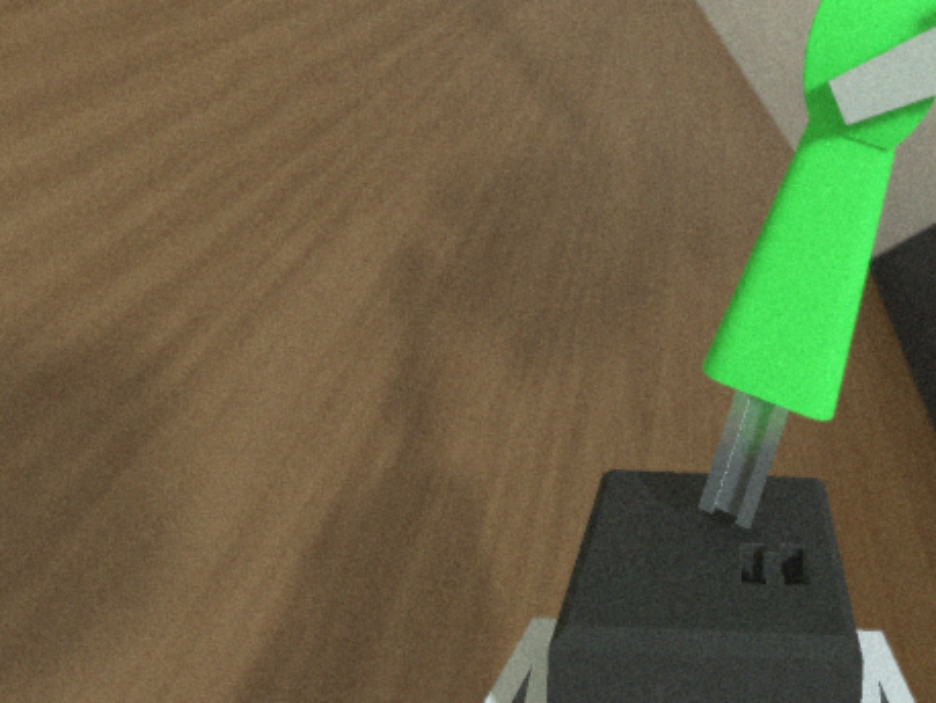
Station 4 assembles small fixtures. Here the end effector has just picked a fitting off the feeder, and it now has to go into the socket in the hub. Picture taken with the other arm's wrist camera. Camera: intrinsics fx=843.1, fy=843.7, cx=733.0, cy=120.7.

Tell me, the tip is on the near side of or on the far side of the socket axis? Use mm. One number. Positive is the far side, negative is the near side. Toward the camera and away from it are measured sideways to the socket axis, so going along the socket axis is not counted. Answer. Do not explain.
7
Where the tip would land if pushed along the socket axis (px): (727, 526)
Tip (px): (728, 506)
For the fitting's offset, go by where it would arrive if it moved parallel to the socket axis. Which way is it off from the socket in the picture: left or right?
Left
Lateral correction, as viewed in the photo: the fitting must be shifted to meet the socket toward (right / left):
Right
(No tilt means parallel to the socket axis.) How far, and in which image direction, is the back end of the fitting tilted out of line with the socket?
15° to the right
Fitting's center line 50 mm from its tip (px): (865, 93)
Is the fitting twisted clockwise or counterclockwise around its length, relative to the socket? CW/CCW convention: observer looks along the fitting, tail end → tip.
Clockwise
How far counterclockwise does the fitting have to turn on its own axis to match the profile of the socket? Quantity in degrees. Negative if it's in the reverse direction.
11
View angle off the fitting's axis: 62°
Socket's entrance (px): (773, 563)
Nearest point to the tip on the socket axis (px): (774, 541)
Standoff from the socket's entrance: 2 mm
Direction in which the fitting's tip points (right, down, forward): [-0.30, 0.95, 0.07]
